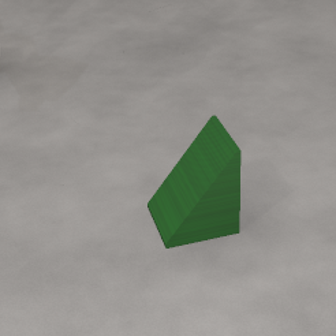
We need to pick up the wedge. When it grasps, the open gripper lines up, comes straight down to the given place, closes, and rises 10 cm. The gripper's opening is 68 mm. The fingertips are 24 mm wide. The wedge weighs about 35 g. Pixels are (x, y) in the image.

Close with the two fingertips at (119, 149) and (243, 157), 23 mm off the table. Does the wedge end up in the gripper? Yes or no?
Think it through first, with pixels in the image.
Way in: clear.
The fingers overlap it by 26 mm from their tips.
They meet a corner or a slope.
That's too steep for friction to hold.
Answer: No
